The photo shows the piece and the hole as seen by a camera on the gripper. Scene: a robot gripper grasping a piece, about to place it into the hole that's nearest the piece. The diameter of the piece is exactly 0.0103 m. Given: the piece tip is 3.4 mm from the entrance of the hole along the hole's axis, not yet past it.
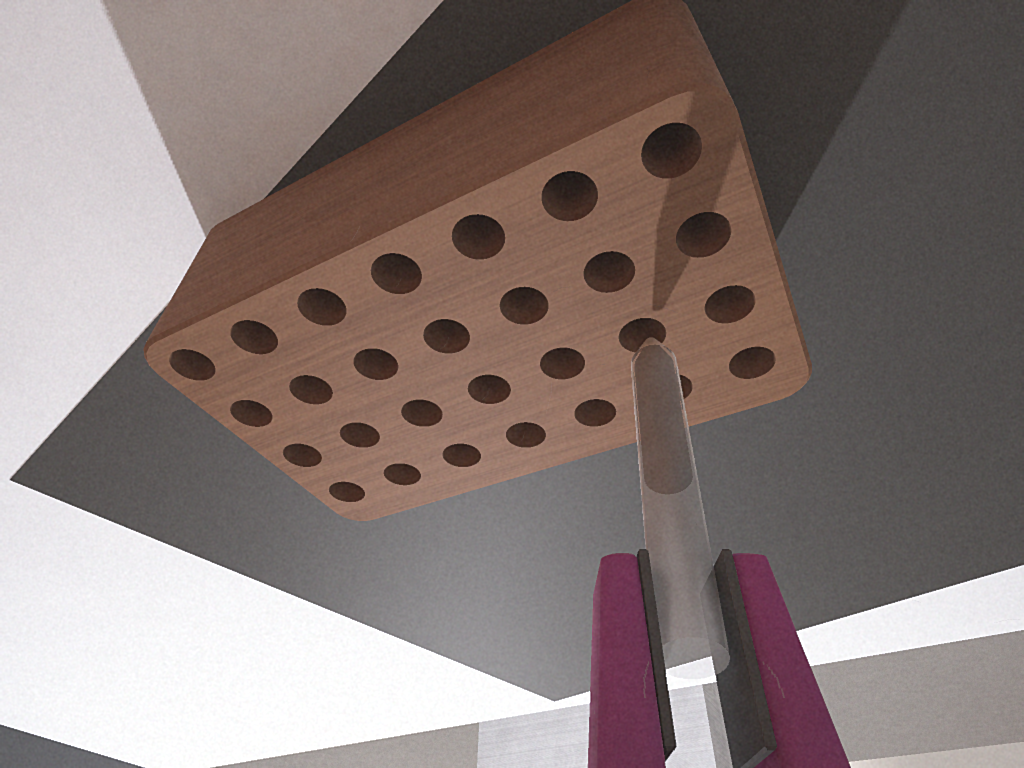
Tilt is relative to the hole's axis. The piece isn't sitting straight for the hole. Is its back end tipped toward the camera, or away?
Toward
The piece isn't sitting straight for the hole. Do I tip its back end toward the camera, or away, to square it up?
Away
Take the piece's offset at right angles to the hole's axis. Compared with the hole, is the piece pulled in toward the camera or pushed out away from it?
Pulled in
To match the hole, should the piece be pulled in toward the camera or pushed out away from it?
Pushed out
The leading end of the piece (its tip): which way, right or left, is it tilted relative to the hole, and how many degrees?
Right, 2°
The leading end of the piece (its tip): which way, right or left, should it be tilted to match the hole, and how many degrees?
Left, 2°
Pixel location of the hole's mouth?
(642, 335)
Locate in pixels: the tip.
(650, 341)
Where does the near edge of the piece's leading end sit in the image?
(650, 337)
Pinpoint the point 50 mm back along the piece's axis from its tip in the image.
(670, 492)
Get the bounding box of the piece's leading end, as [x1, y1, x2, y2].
[645, 337, 656, 346]
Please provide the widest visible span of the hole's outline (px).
48 px
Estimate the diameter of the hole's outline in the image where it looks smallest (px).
34 px
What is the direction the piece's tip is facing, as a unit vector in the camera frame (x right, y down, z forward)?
[0.10, -0.59, 0.80]
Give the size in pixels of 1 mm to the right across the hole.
4.2
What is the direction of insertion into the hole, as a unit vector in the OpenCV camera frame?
[0.02, -0.73, 0.69]
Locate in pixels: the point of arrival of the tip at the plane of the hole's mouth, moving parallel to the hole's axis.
(649, 332)
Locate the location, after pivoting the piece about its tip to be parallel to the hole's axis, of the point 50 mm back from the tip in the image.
(683, 524)
